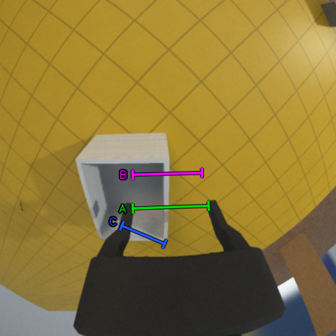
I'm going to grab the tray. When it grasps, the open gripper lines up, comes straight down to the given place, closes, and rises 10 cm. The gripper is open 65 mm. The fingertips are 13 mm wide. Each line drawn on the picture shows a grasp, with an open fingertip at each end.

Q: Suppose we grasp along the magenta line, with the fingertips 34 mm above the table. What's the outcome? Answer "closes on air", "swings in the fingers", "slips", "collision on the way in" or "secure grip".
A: secure grip
